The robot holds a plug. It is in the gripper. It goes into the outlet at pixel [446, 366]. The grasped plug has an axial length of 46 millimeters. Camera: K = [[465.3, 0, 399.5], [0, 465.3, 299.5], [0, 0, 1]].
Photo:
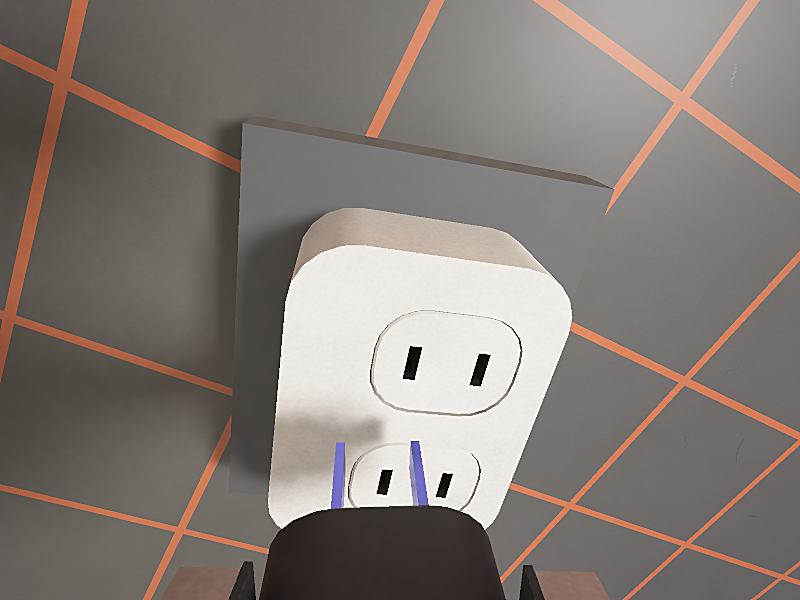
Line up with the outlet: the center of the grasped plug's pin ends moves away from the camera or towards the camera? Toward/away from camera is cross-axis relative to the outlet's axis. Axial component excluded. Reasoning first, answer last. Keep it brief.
Tip at (377, 454), outlet at (446, 366)
Gap along the axis ≈ 7.9 mm
Pushed straight in, it lands at (375, 423)
Its miss has a component of 42.1 px away from the camera
Scale that way ≈ 4.3 px/mm
Offset = 42.1 / 4.3 = 9.8 mm
So: towards
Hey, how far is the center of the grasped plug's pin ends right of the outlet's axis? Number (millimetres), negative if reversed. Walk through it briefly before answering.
Tip at (377, 454), outlet at (446, 366)
Gap along the axis ≈ 7.9 mm
Pushed straight in, it lands at (375, 423)
Its miss has a component of 80.4 px left
Scale that way ≈ 5.4 px/mm
Offset = 80.4 / 5.4 = 14.9 mm
So: -14.9
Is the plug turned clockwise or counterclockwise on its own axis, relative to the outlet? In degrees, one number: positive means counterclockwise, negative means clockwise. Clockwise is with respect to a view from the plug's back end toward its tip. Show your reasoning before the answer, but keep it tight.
Across its tip, its midline runs from (336, 455) to (418, 453)
Matched to the outlet, that would run from (336, 450) to (417, 457)
So it's rolled about 9° counterclockwise
So: 9
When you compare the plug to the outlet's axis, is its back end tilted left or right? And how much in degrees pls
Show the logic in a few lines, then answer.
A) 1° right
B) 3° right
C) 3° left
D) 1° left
Tip at (377, 454)
20 mm back along its center line: (381, 560)
If it were straight, that would be at (385, 562)
The difference has a component of 4.0 px left
At about 7.38 px/mm, that's 4.0 / 7.38 = 0.5 mm
Its back end leans asin(0.5 / 20) = 1° that way, so its tip points right
So: D
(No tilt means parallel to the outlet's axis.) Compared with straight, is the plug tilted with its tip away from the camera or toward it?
It's tilted with its tip away from the camera.
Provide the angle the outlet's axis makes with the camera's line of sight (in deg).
36°
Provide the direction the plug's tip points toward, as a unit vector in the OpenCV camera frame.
[-0.07, -0.42, 0.90]
